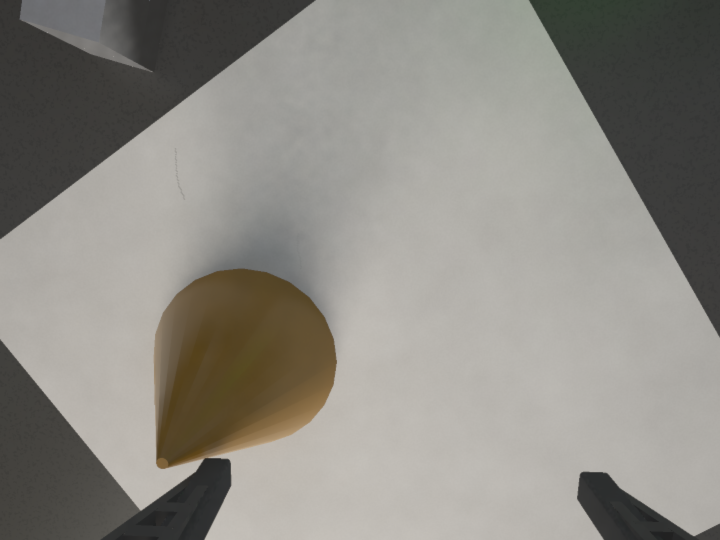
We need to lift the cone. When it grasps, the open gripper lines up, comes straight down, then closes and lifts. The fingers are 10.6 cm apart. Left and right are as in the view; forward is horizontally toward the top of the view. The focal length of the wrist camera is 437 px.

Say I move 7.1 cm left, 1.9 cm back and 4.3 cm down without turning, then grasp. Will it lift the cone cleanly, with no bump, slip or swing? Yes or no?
No
